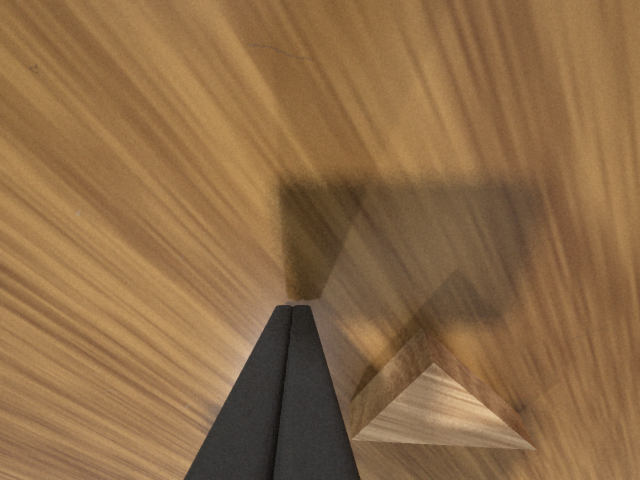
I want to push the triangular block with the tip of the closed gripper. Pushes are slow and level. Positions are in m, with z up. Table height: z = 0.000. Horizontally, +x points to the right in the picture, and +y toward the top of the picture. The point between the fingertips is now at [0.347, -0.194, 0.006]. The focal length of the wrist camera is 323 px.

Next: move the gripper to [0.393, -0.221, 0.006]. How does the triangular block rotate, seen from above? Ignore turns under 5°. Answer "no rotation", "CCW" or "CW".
CW

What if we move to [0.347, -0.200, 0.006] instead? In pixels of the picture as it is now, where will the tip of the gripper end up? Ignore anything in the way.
[296, 337]

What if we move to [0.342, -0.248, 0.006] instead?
[287, 423]
